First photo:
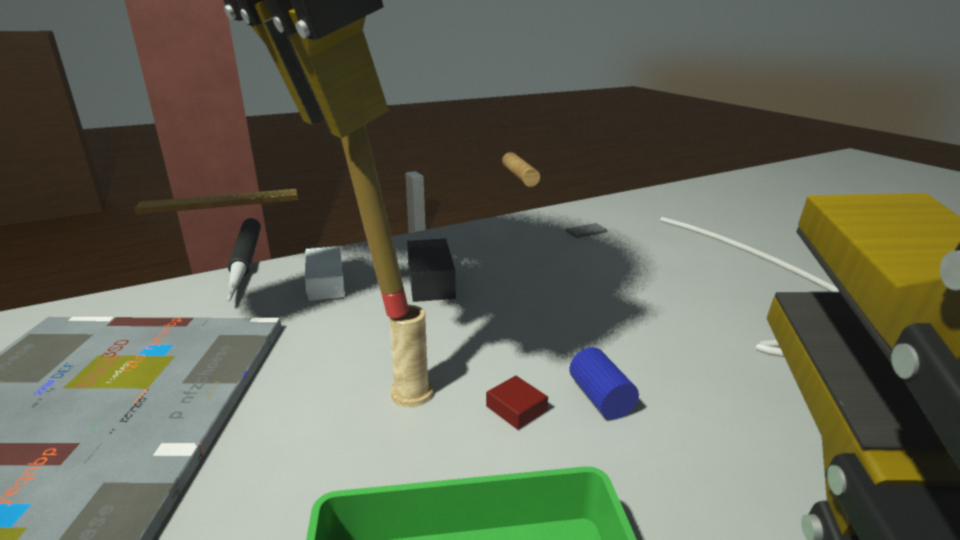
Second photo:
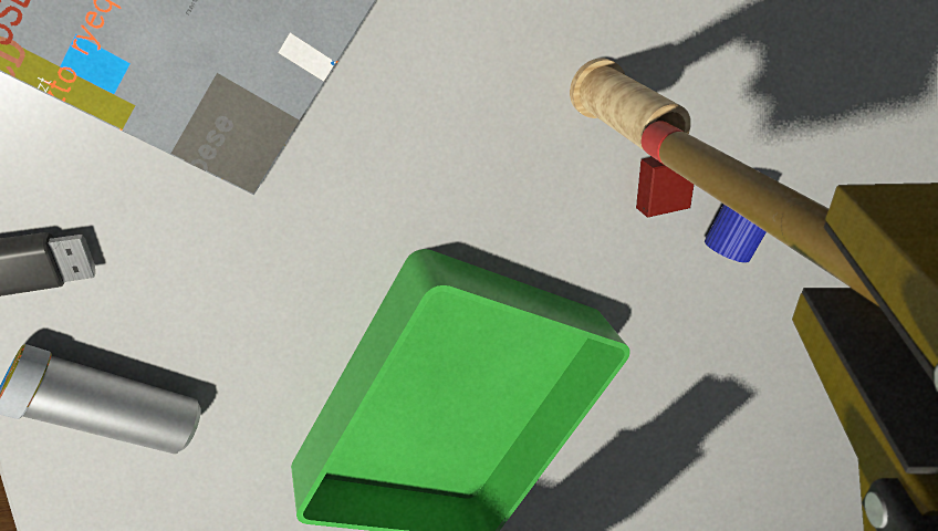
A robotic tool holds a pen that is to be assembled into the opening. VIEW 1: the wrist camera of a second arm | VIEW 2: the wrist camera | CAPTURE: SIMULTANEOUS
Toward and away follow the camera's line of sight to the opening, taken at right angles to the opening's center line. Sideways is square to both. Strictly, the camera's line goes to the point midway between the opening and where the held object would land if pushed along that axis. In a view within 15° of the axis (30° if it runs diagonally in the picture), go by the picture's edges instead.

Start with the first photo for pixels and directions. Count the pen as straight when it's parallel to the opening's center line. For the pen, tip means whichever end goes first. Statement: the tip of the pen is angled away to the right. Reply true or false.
true
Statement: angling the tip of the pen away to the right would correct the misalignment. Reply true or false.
false
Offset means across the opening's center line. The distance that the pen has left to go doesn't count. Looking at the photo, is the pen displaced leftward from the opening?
Yes
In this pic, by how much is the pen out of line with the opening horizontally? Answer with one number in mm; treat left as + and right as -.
+4.0 mm
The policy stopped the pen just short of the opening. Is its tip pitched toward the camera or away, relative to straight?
Its tip is pitched toward the camera.
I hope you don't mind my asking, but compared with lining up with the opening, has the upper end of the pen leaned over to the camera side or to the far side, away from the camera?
Far side
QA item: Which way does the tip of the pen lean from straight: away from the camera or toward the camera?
The tip leans 2° toward the camera.
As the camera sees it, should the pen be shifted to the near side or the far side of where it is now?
the far side
